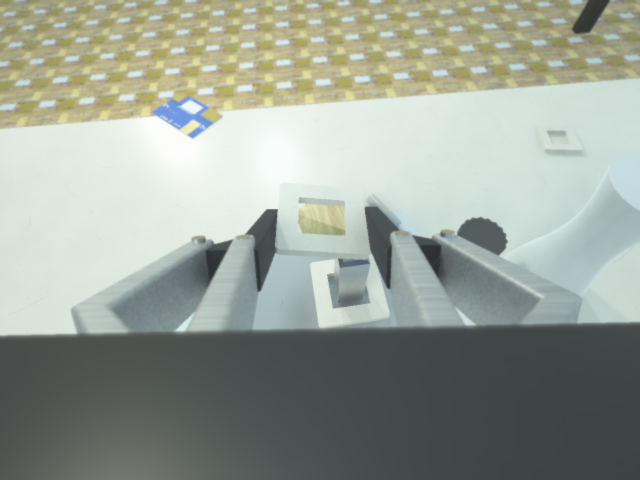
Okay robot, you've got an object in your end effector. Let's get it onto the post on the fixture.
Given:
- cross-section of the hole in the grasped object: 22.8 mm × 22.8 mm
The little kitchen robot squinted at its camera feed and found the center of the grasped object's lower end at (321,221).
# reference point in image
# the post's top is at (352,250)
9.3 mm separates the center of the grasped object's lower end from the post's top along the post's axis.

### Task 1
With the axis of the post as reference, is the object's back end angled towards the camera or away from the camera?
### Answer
Away

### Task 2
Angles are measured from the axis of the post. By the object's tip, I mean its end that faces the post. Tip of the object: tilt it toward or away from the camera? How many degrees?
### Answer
Away, 8.4°

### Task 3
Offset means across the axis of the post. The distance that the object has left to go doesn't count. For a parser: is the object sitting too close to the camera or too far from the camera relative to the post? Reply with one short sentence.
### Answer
It is too far from the camera.

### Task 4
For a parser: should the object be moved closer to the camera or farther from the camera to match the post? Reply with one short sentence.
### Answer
It should be moved closer to the camera.

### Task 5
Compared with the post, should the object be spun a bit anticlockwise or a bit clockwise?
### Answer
anticlockwise

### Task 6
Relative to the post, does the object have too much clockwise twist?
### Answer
Yes.
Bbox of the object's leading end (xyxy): [274, 188, 368, 260]
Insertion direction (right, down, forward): [0.03, 0.52, 0.85]
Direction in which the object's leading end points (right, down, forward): [-0.13, 0.63, 0.77]
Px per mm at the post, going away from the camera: 1.8
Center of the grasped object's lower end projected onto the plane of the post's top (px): (321,232)
